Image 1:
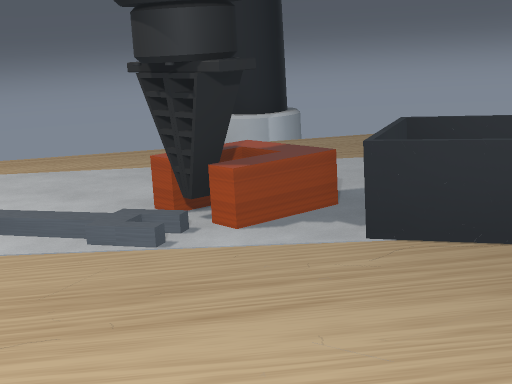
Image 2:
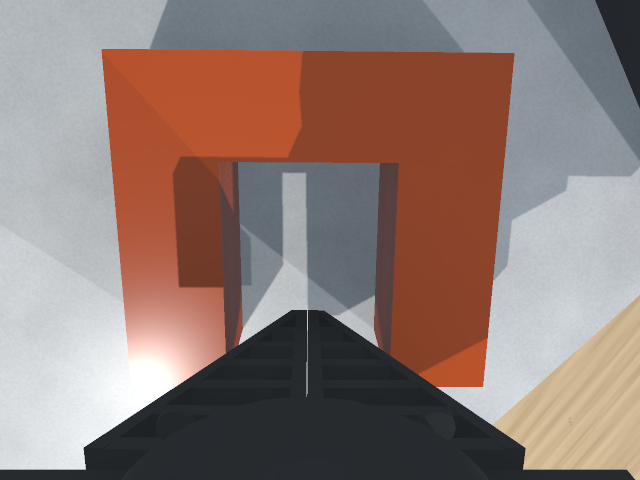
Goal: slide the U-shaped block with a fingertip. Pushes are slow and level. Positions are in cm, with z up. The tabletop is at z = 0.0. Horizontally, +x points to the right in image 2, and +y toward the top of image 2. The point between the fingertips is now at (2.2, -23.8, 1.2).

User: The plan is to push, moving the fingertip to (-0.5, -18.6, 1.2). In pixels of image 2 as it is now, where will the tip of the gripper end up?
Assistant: (197, 140)

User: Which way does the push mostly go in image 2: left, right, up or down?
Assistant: up

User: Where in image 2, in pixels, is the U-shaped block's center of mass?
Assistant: (308, 194)

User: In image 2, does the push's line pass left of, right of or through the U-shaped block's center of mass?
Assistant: Left of it

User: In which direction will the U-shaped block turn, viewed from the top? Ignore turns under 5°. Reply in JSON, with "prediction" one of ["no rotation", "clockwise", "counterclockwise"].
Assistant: {"prediction": "clockwise"}

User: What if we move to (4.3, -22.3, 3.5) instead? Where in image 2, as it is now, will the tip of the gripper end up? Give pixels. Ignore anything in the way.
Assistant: (398, 311)

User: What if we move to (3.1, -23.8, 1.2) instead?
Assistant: (341, 333)

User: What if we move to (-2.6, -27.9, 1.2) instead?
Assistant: (143, 463)

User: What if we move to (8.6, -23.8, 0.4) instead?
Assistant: (531, 320)
